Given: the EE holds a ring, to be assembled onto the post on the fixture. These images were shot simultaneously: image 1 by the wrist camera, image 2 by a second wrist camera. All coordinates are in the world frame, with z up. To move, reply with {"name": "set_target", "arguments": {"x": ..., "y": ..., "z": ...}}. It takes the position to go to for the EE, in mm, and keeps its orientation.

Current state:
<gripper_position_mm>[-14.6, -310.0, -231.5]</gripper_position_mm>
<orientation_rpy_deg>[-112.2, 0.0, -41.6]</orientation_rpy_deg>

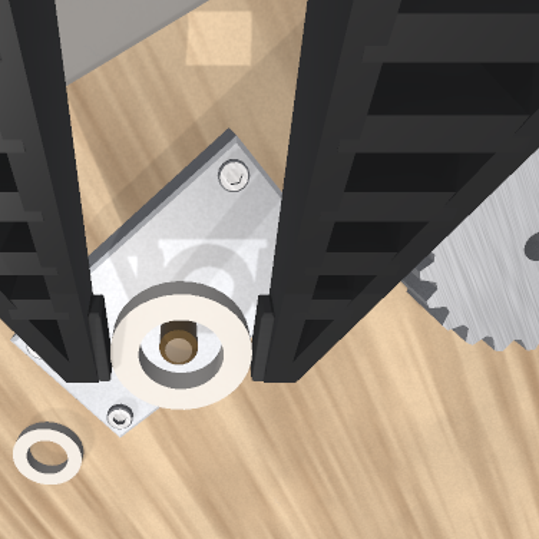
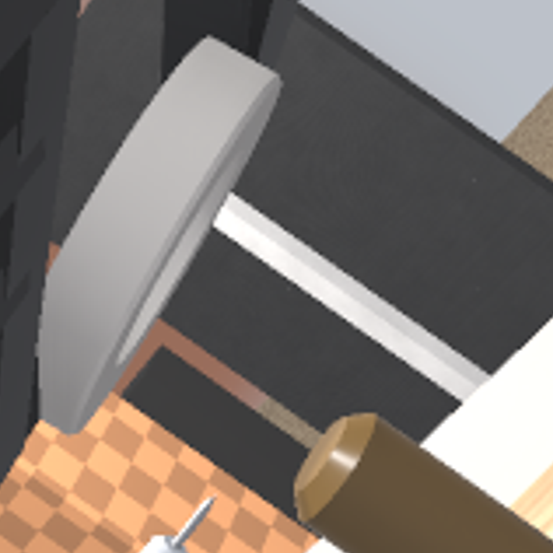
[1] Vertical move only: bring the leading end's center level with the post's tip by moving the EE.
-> {"name": "set_target", "arguments": {"x": -14.6, "y": -310.0, "z": -244.3}}

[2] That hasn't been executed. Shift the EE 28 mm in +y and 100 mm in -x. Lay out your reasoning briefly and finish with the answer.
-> Now at [-14.6, -310.0, -231.5]
Move by [-100.0, 28.0, 0.0]
x: -14.6 - 100.0 = -114.6
y: -310.0 + 28.0 = -282.0
z: -231.5 + 0.0 = -231.5
Answer: {"name": "set_target", "arguments": {"x": -114.6, "y": -282.0, "z": -231.5}}
